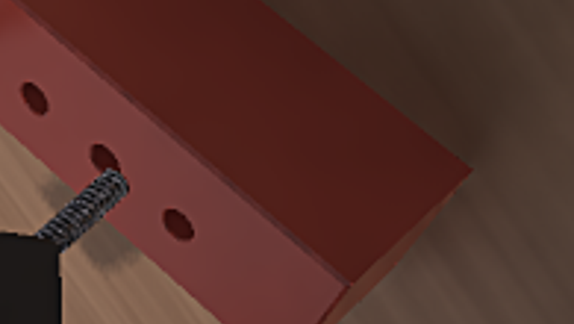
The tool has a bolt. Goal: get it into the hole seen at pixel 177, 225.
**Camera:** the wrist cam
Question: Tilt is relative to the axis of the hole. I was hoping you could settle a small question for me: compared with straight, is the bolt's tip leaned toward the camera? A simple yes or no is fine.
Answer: No

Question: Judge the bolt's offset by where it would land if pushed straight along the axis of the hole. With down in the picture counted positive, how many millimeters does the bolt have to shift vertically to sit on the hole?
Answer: 7 mm

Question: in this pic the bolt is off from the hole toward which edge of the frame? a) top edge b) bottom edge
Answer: a

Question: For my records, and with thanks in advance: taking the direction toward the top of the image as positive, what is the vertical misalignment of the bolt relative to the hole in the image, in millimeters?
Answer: +7 mm

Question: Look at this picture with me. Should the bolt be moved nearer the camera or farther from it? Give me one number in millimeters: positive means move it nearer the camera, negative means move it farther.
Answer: -5 mm
